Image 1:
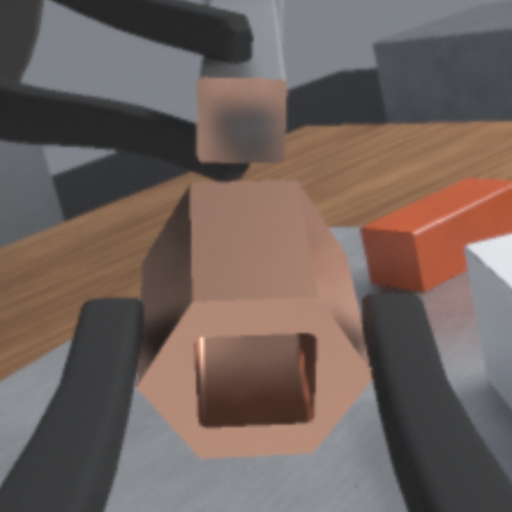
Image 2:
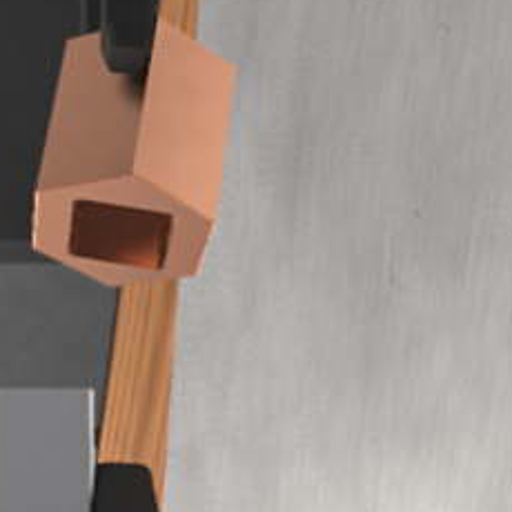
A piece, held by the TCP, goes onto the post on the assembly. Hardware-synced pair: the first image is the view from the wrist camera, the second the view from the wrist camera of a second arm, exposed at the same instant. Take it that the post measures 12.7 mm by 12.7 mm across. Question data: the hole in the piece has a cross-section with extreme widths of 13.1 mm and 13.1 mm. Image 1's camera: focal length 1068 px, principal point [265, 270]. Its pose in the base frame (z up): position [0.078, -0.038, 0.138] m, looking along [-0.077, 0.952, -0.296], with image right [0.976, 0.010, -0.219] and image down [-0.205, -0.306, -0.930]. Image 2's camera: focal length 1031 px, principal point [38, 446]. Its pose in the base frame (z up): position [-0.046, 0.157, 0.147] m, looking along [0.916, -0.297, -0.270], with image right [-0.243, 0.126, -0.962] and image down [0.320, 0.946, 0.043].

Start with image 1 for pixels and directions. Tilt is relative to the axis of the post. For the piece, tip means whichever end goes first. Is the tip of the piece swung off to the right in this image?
No.

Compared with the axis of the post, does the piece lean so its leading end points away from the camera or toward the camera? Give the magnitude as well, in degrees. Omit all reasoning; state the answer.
toward, 10°

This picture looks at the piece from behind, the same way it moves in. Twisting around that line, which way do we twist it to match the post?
Clockwise.

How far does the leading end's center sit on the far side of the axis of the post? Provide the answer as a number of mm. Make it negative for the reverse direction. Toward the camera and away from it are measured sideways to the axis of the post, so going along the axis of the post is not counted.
11

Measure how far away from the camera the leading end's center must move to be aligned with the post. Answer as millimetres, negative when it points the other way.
-11

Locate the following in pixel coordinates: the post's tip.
[241, 121]

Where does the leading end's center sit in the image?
[244, 256]

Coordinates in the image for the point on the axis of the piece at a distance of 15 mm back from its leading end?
[251, 328]

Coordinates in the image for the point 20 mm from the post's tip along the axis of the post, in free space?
[241, 167]

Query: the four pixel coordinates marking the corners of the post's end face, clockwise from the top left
[197, 77], [287, 79], [284, 163], [197, 162]

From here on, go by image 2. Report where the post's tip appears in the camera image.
[38, 408]

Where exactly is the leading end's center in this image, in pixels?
[119, 236]

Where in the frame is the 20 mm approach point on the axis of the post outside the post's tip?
[38, 262]

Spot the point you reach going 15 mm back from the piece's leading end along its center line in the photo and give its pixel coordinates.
[135, 143]

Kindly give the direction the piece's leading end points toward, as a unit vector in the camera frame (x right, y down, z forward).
[-0.17, 0.91, -0.38]

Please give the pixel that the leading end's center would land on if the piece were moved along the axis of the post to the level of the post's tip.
[125, 410]

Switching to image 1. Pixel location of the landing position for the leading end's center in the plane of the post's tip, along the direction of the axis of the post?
[244, 189]

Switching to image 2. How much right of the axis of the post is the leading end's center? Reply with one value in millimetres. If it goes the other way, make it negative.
11
